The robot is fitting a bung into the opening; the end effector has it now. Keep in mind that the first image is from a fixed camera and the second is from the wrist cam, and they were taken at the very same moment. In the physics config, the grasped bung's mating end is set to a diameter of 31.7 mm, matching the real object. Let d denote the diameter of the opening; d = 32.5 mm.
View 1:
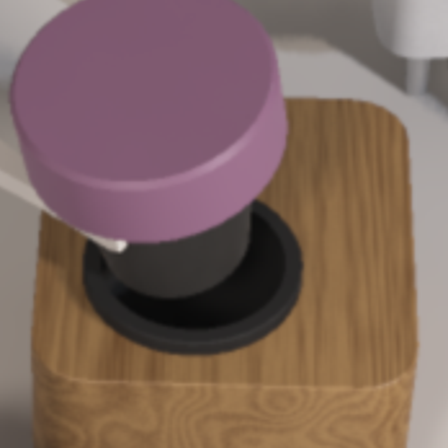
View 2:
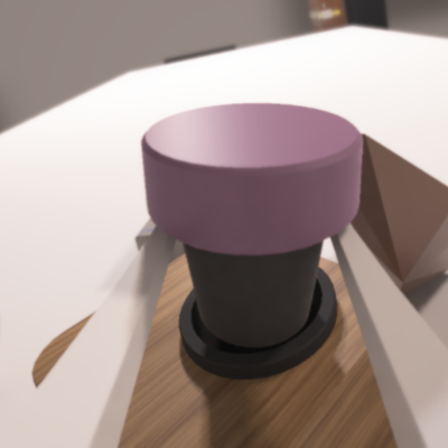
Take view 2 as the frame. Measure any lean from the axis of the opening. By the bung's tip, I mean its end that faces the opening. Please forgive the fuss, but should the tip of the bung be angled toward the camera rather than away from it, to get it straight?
Yes

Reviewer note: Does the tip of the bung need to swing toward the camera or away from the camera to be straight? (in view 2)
The tip needs to swing 3.1° toward the camera.

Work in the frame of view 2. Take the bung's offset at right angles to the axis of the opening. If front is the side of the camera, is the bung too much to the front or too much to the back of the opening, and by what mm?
Too much to the front, 4 mm.

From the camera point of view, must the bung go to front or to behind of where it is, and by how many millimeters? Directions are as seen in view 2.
To behind, 4 mm

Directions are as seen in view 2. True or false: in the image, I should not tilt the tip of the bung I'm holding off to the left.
True
